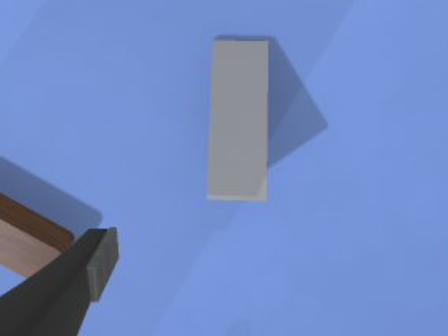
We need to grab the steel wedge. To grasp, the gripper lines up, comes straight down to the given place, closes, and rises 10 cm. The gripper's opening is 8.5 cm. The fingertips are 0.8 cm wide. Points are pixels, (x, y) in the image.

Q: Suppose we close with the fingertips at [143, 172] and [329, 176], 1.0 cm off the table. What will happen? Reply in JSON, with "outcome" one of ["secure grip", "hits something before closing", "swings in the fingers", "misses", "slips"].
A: {"outcome": "secure grip"}
